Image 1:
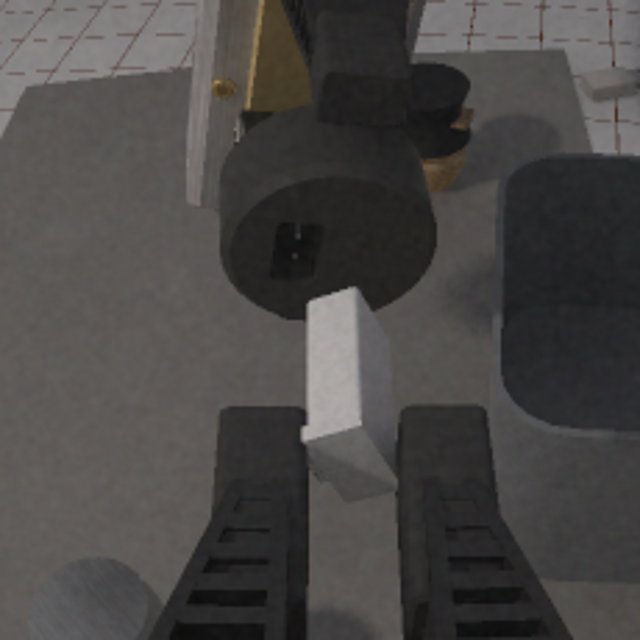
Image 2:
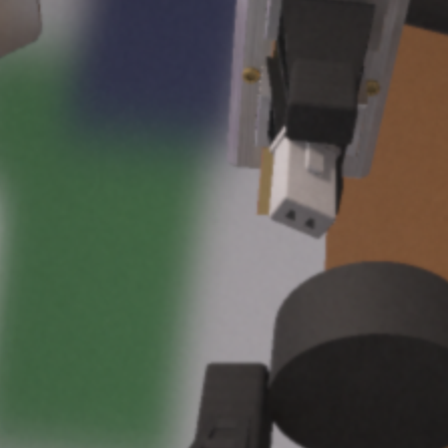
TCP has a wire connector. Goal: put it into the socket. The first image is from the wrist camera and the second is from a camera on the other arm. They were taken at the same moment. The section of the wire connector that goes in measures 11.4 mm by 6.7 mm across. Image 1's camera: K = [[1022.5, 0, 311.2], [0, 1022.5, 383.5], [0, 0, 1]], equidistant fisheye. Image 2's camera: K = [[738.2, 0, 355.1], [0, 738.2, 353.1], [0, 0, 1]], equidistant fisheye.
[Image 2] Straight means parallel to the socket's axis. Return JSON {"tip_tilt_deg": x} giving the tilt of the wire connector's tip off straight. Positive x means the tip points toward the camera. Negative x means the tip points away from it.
{"tip_tilt_deg": -5}
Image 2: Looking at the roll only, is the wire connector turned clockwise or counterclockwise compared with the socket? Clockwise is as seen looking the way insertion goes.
Counterclockwise
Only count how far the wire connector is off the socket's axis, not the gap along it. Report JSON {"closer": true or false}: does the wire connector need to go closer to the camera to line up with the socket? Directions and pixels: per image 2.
{"closer": true}
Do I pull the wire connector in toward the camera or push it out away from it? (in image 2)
Pull it in toward the camera, 4 mm.
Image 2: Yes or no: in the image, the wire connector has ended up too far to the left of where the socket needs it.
Yes
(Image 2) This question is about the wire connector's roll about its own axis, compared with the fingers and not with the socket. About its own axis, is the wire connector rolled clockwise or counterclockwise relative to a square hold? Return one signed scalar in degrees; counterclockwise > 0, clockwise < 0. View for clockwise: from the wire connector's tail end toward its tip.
24
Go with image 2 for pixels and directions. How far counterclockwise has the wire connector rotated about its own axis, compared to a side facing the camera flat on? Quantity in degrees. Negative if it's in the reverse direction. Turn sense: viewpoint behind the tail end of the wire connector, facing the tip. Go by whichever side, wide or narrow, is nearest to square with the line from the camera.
28
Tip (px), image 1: [349, 322]
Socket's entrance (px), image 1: [297, 253]
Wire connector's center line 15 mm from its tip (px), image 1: [352, 415]
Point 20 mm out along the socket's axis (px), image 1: [306, 353]
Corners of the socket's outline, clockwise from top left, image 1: [277, 222], [327, 225], [315, 282], [268, 280]
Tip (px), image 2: [302, 219]
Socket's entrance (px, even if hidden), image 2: [376, 308]
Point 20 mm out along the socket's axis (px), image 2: [374, 228]
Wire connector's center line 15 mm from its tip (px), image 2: [304, 169]
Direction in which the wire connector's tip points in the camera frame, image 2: [0.02, 0.81, -0.58]
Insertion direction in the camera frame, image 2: [0.00, 0.76, -0.65]
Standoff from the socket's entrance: 26 mm
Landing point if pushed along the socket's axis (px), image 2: [294, 321]
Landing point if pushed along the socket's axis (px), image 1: [331, 186]
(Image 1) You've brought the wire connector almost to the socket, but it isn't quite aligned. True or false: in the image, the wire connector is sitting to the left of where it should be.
False
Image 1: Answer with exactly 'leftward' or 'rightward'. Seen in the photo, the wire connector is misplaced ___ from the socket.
rightward
